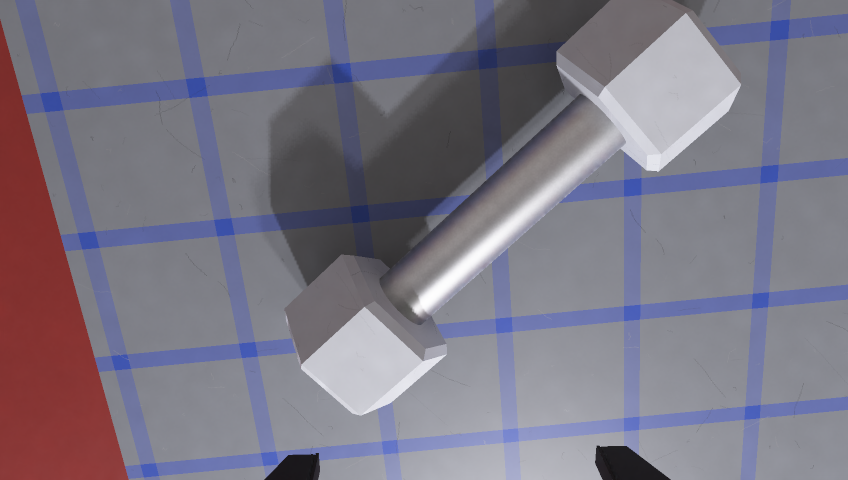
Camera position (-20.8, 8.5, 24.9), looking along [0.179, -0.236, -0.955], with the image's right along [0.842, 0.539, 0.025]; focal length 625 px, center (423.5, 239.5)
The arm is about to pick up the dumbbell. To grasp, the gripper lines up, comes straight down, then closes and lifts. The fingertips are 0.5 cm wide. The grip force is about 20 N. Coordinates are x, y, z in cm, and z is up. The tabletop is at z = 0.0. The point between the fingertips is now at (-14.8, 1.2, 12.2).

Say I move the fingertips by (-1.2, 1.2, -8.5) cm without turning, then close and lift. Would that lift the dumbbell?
No

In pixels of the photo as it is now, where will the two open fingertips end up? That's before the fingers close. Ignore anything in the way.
(339, 273) and (522, 269)

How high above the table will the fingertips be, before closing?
3.7 cm
